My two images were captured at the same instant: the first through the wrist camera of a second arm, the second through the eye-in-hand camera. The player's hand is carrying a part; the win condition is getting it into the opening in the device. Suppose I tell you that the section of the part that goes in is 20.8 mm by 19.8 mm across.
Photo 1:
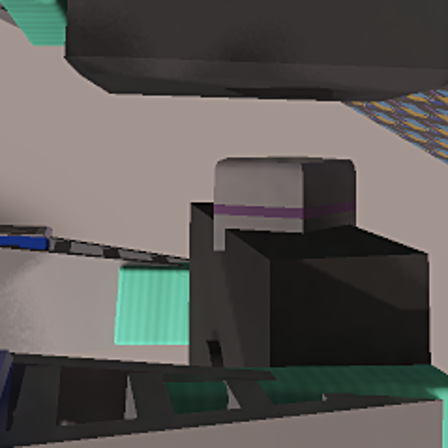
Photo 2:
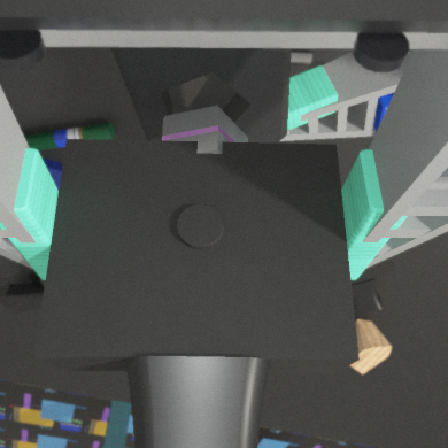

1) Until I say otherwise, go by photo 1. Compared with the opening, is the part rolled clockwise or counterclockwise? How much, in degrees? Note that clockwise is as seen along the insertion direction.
clockwise, 8 degrees
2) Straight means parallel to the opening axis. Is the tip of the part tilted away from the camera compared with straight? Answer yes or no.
no
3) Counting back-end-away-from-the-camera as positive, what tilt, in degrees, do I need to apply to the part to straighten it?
-2 degrees
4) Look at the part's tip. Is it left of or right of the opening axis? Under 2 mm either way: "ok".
left
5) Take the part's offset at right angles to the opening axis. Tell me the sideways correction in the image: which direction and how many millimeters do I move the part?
Right, 2.5 mm
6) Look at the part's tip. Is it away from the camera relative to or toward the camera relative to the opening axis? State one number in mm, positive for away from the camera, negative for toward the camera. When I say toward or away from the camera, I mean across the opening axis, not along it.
-0.3
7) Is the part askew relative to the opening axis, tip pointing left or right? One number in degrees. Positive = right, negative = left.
-1
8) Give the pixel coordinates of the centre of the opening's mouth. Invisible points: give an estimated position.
(298, 93)
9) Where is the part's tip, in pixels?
(280, 159)
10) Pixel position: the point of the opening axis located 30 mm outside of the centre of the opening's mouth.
(294, 302)
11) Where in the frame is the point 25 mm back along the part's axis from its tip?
(280, 336)
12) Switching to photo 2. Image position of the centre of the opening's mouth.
(203, 108)
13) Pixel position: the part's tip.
(202, 133)
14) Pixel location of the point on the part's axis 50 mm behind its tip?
(198, 340)
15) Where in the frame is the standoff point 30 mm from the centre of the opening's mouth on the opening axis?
(204, 212)
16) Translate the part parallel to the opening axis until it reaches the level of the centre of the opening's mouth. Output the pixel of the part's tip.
(202, 101)
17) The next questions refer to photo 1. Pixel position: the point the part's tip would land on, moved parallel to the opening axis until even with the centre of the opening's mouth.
(281, 92)
